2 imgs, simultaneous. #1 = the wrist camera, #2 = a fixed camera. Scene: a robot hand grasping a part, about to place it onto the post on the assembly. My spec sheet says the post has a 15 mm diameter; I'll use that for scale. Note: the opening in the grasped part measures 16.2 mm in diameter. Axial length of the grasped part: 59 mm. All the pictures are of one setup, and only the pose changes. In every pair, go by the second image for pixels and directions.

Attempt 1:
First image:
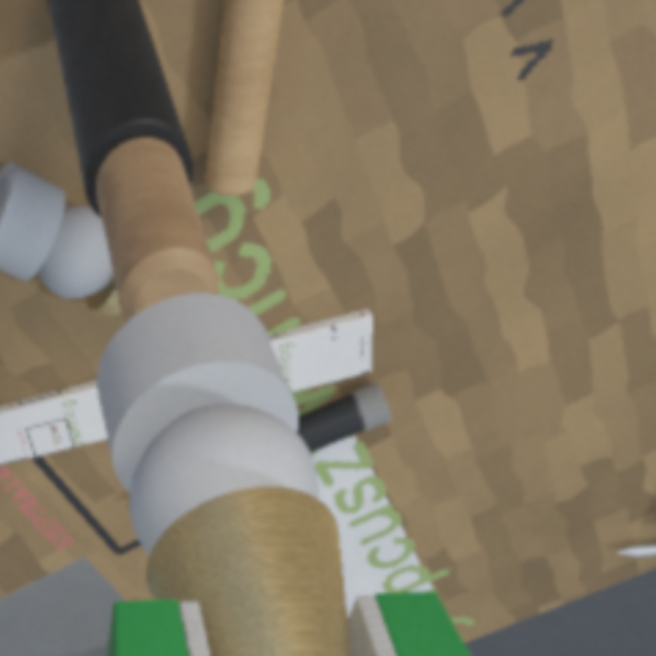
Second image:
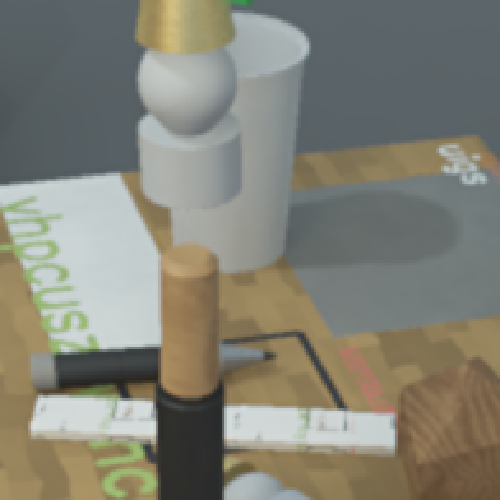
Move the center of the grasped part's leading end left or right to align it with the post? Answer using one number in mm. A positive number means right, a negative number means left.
-0.9
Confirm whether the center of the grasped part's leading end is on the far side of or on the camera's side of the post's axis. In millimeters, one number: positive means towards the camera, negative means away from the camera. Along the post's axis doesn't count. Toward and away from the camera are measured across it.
1.4

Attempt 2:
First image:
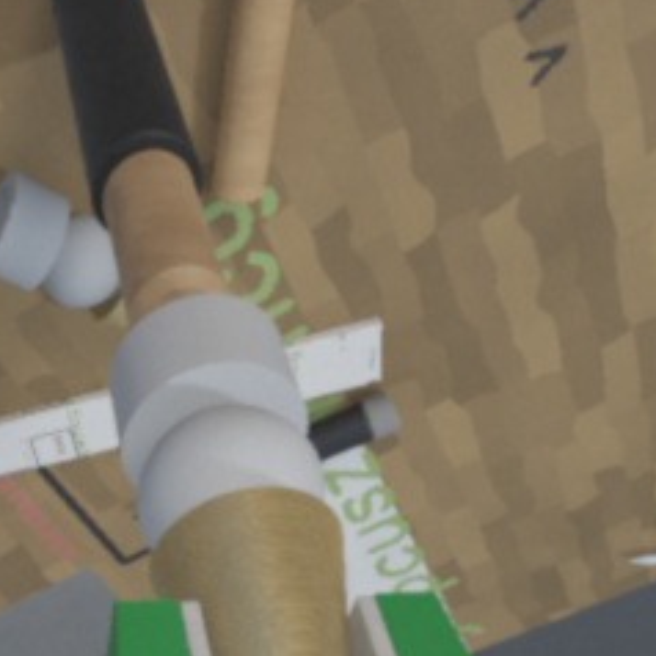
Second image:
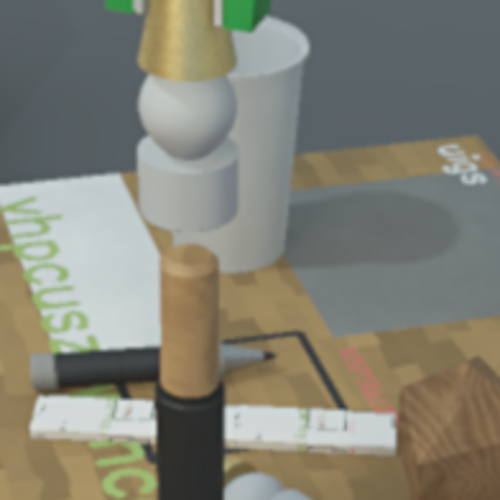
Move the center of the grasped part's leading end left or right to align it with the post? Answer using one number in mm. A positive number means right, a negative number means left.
0.0
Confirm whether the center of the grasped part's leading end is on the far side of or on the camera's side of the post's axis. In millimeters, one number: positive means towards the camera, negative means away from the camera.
0.0

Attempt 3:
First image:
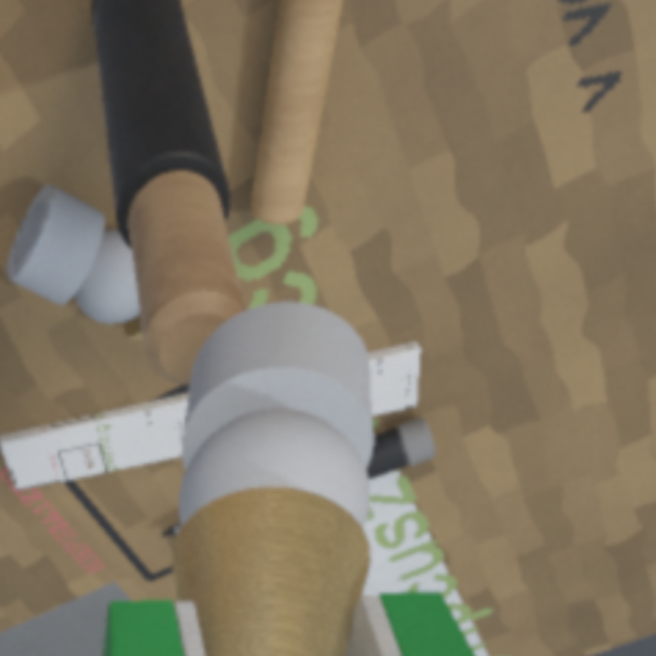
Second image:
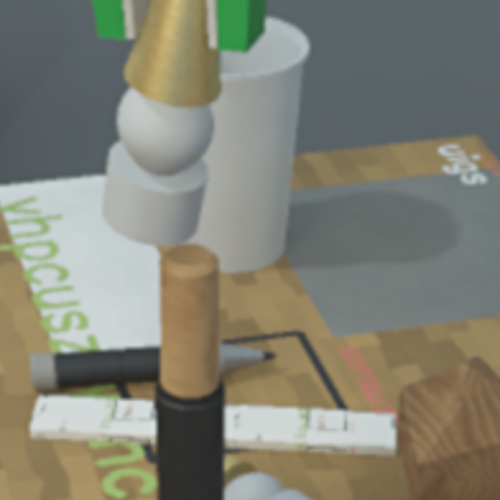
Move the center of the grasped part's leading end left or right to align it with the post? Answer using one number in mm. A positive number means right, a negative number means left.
9.5
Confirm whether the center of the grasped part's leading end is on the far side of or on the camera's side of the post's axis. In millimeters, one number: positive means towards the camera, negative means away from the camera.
-3.9

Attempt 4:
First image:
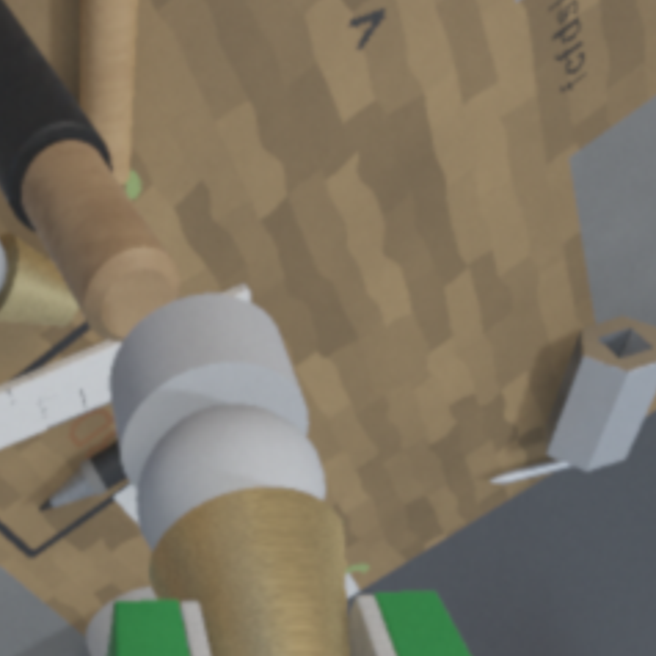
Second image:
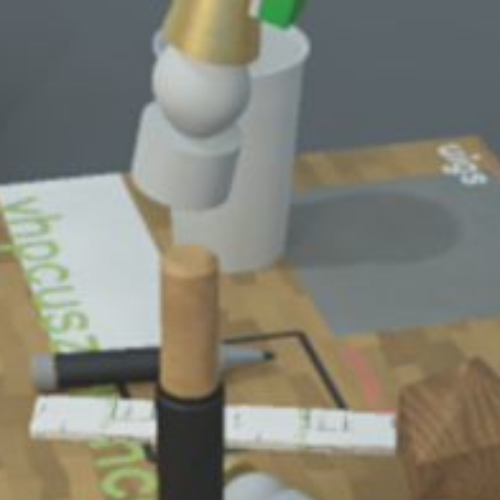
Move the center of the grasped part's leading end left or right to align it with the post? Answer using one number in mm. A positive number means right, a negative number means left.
1.9
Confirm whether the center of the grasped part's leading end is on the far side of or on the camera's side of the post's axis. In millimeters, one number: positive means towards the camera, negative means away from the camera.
-0.6

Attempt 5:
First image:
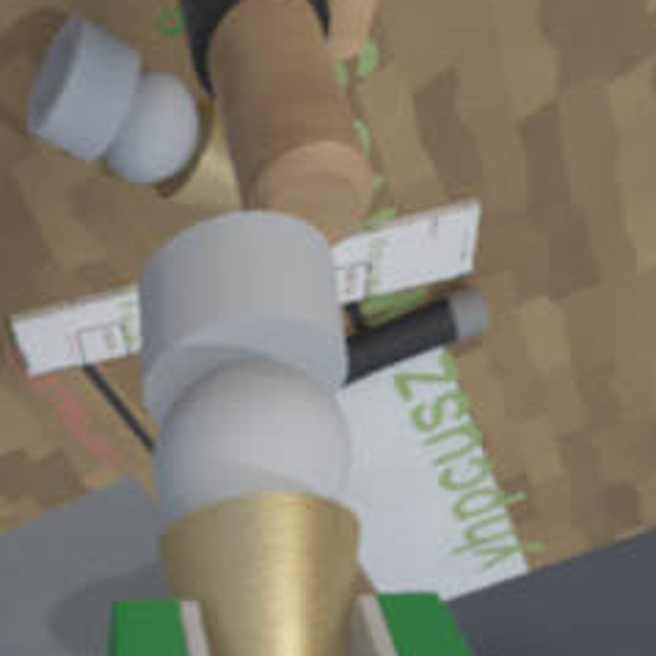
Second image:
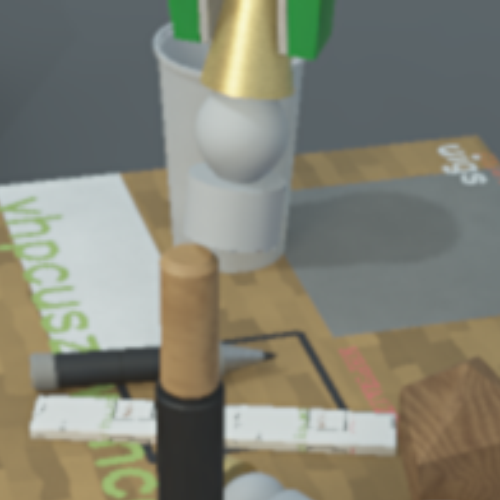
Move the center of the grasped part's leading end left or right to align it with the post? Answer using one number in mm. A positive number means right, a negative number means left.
-10.2
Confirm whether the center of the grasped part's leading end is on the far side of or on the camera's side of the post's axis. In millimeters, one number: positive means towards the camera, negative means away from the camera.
-4.4
